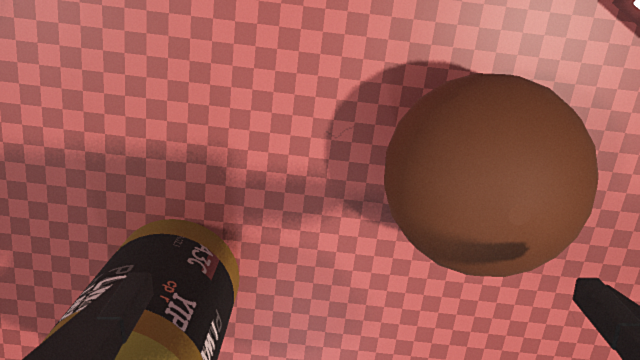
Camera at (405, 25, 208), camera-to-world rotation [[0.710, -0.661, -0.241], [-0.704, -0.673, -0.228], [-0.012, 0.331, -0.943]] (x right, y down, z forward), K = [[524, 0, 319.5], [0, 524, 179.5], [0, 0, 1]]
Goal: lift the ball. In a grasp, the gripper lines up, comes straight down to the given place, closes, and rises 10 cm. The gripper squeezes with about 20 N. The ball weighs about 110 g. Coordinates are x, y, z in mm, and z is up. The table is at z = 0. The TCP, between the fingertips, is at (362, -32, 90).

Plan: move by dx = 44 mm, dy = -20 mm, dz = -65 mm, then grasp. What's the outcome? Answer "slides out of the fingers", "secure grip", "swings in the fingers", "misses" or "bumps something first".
secure grip

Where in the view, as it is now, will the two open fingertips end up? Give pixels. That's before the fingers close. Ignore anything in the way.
(327, 151) and (626, 154)

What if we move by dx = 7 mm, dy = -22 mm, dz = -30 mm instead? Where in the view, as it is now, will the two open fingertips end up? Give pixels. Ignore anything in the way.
(249, 264) and (589, 268)

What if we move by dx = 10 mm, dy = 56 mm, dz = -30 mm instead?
(54, 83) and (437, 86)

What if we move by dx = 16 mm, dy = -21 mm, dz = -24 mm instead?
(265, 254) and (624, 258)

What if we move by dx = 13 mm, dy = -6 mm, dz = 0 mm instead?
(204, 267) and (631, 272)

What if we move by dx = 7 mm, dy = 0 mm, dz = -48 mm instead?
(210, 197) and (528, 201)

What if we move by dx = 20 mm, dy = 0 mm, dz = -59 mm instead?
(241, 162) and (546, 165)

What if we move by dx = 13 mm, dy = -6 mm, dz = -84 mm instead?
(250, 165) and (517, 167)
